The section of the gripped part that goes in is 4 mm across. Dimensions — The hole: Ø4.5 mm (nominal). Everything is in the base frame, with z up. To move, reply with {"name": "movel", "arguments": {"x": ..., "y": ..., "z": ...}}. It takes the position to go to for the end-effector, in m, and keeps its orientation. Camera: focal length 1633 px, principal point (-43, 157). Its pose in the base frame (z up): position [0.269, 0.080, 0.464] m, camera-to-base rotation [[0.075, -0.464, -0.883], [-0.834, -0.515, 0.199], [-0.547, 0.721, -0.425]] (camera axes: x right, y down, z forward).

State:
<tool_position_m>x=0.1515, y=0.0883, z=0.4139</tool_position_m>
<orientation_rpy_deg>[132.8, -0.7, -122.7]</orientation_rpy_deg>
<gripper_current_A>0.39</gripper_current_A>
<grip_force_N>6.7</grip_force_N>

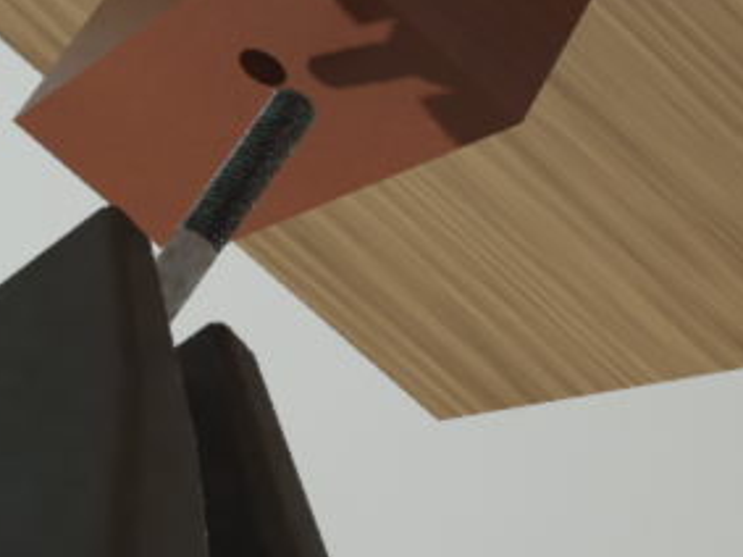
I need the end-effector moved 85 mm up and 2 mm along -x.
{"name": "movel", "arguments": {"x": 0.1495, "y": 0.0883, "z": 0.4989}}
